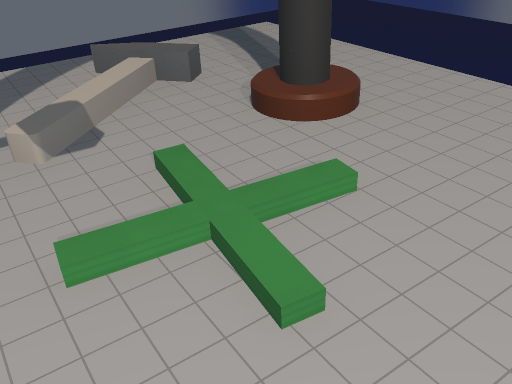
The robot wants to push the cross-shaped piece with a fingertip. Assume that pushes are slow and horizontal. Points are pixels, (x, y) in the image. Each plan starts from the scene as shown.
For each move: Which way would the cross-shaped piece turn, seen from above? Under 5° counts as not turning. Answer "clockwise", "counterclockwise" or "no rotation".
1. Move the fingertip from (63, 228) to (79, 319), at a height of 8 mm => counterclockwise
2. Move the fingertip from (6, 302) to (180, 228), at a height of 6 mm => no rotation
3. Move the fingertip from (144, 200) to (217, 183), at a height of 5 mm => clockwise
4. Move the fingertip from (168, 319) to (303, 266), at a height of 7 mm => counterclockwise
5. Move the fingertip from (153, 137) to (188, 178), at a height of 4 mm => no rotation
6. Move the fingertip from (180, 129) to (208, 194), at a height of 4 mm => counterclockwise
